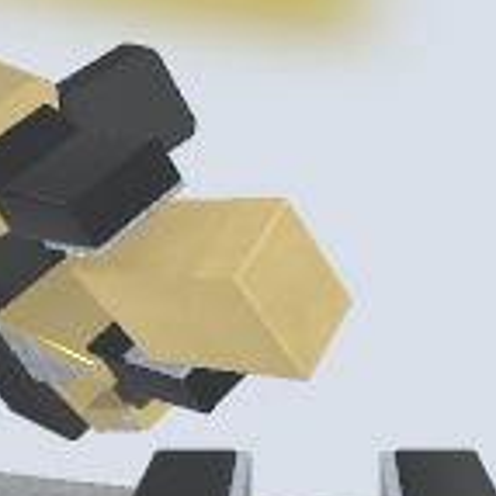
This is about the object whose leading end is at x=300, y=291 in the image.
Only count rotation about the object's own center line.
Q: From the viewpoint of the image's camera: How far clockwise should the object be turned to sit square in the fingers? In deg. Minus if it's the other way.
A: 8

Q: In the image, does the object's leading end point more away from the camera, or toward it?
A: toward
